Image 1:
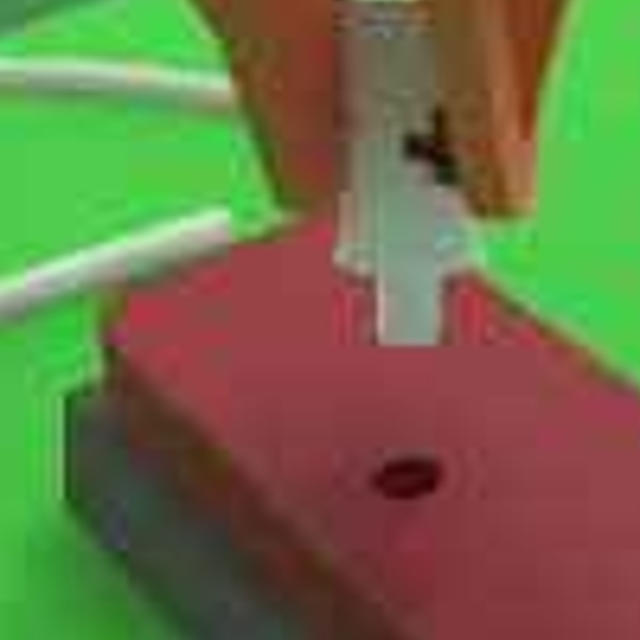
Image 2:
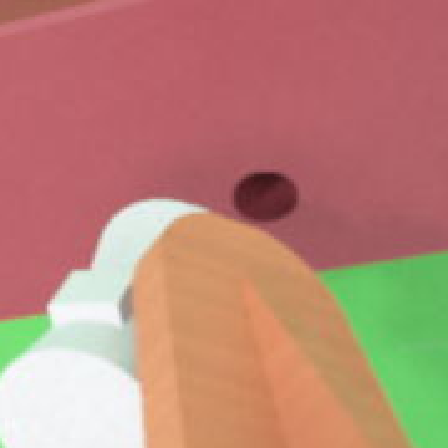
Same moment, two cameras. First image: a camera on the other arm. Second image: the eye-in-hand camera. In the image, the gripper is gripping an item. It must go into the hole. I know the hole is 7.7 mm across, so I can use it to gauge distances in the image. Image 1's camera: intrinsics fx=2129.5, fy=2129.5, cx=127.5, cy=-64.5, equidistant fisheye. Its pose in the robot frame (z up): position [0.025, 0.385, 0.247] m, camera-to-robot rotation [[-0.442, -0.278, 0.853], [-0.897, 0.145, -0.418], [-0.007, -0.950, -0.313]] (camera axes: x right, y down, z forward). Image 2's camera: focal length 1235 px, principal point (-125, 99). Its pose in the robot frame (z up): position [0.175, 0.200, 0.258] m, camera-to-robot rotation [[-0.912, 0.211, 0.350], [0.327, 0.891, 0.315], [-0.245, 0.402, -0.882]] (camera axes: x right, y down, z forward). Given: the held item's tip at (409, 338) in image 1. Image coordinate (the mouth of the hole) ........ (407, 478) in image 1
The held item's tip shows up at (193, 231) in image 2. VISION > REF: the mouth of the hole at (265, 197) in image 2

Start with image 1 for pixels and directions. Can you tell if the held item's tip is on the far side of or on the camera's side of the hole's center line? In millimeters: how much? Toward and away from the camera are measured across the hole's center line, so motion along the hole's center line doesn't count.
9.4 mm to the far side
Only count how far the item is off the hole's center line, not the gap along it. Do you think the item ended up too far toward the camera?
No
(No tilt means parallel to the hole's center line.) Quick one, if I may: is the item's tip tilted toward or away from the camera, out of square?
Toward
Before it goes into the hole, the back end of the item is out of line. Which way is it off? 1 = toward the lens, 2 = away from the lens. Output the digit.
2
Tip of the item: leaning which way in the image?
Left
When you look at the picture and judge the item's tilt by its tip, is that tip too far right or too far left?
The tip is too far left.
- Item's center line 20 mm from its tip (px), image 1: (408, 159)
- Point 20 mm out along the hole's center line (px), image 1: (391, 327)
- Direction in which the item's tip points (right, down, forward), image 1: [0.03, 1.00, 0.08]
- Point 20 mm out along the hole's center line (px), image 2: (278, 310)
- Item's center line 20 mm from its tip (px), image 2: (141, 321)
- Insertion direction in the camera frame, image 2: [0.19, -0.54, 0.82]
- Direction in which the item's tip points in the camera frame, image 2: [0.47, -0.36, 0.81]
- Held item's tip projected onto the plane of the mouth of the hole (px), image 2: (191, 167)
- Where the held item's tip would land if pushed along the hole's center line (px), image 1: (418, 426)
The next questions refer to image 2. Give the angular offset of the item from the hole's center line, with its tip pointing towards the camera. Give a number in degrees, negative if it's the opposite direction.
-12
